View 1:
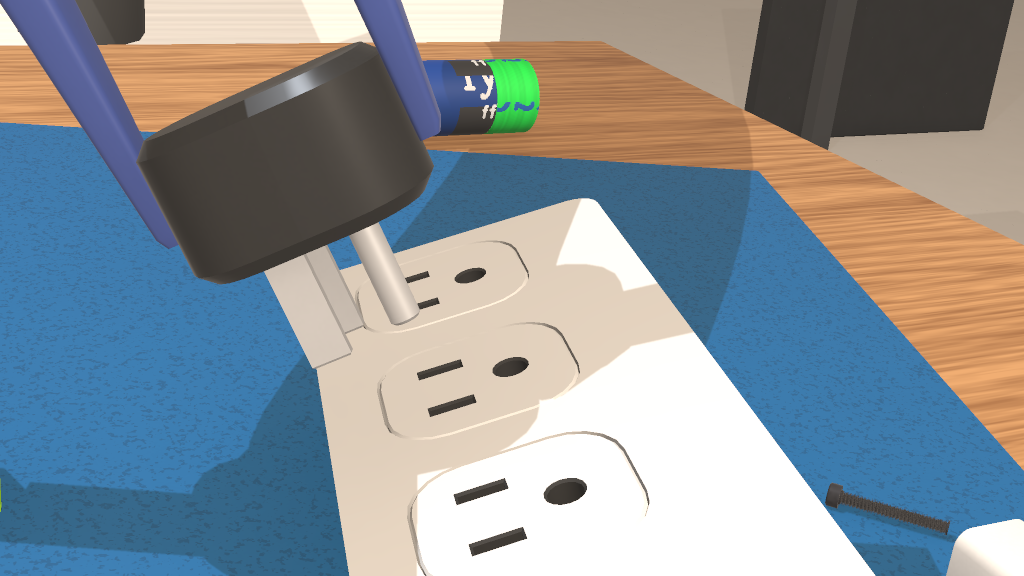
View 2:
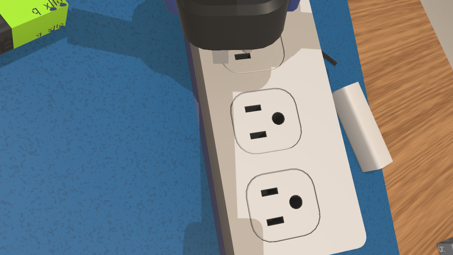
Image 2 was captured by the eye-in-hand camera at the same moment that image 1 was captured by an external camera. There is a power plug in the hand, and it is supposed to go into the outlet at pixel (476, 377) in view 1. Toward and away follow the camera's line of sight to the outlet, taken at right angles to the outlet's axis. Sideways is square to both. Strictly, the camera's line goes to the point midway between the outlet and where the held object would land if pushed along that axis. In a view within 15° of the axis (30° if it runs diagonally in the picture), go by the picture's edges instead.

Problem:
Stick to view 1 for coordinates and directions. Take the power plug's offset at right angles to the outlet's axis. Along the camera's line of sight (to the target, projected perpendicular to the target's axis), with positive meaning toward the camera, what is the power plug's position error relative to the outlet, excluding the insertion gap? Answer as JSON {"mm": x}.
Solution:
{"mm": 10}

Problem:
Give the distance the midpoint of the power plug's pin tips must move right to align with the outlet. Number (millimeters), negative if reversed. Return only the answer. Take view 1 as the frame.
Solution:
14

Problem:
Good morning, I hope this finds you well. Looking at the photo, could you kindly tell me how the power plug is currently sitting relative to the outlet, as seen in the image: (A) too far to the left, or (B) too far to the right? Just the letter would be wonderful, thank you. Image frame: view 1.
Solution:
A

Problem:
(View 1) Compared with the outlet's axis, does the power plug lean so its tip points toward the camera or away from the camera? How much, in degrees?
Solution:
11° toward

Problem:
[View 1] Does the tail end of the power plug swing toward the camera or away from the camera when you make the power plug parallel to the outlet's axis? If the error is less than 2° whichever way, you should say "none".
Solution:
Toward

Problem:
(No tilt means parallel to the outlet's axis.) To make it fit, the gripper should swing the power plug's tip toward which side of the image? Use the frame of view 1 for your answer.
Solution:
Left

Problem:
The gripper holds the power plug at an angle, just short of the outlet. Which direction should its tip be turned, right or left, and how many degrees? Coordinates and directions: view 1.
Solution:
Left, 8 degrees

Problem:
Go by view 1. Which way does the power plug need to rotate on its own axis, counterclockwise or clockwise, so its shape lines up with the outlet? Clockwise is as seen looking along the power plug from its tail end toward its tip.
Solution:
Counterclockwise

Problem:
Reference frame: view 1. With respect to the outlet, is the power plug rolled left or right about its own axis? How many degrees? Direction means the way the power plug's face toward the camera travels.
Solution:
10° left

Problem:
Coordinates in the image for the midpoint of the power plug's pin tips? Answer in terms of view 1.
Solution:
(371, 333)

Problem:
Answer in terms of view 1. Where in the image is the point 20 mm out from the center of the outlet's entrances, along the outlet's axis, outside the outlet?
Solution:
(444, 269)

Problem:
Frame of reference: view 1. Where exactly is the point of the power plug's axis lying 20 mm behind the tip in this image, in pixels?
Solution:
(313, 214)

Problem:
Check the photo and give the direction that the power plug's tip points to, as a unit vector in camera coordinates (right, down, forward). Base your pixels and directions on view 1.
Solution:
[0.40, 0.88, 0.25]

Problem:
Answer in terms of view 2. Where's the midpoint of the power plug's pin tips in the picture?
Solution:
(233, 49)

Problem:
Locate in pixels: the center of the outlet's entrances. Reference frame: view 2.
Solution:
(250, 43)

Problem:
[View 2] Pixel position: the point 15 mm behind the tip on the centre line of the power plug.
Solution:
(232, 26)

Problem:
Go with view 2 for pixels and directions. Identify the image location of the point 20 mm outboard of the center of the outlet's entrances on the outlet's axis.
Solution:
(260, 22)

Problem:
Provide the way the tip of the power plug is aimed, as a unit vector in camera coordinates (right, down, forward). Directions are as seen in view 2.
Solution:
[0.03, 0.38, 0.93]

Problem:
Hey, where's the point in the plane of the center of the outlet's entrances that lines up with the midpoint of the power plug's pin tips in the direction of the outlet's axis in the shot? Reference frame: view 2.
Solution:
(226, 65)

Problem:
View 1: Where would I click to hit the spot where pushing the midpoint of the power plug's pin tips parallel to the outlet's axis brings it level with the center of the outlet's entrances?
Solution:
(403, 433)
